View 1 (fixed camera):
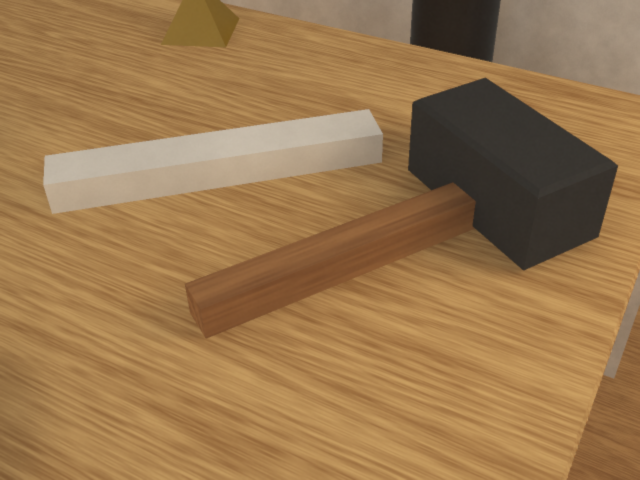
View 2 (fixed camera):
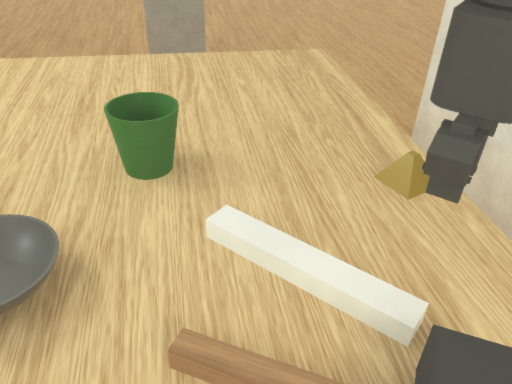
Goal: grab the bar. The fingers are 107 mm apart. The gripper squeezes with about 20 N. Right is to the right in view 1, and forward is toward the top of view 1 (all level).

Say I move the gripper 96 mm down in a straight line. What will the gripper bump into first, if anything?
Nothing
